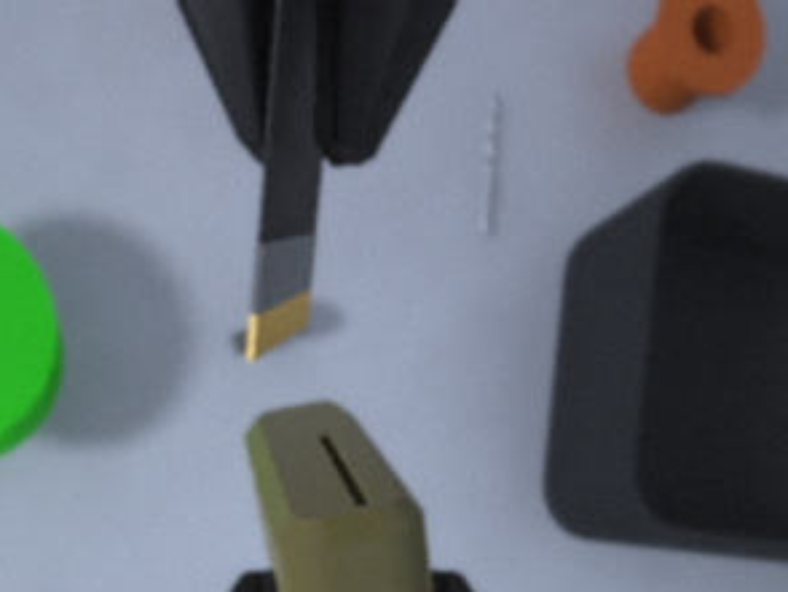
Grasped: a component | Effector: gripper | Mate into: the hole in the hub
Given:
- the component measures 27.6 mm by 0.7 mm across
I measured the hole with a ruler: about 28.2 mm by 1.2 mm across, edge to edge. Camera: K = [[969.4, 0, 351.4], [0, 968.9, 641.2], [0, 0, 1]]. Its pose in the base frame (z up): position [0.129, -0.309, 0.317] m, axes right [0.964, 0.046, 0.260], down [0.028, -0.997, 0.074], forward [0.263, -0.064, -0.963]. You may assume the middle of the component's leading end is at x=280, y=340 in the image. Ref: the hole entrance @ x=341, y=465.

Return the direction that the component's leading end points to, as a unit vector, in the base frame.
[0.01, -0.92, -0.38]

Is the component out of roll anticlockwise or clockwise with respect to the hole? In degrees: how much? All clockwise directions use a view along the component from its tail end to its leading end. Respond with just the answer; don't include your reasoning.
18 degrees clockwise

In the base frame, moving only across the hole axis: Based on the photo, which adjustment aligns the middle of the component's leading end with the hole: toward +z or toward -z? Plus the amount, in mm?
2.2 mm -z

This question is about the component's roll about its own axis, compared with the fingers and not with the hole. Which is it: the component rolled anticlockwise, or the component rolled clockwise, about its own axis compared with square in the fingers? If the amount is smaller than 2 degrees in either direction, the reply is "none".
Anticlockwise

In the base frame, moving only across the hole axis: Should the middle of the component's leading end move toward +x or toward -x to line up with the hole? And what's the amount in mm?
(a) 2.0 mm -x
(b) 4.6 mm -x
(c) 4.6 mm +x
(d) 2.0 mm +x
c

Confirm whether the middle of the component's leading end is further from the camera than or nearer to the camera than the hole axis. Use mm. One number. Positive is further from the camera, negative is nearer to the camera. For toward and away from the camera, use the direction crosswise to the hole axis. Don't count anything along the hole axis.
-3.6

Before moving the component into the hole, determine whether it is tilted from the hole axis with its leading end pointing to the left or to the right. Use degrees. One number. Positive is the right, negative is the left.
-16

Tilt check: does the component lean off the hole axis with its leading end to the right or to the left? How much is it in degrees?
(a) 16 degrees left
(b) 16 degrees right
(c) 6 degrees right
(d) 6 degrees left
a
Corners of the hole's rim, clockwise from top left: x=318, y=434, x=328, y=433, x=369, y=503, x=358, y=505
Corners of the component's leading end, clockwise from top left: x=247, y=359, x=301, y=324, x=306, y=325, x=254, y=360
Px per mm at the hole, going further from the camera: 2.7
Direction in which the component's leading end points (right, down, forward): [-0.13, 0.89, 0.43]
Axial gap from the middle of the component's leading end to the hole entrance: 15.4 mm
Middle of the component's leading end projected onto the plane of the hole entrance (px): x=305, y=481
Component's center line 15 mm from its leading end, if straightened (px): x=253, y=182
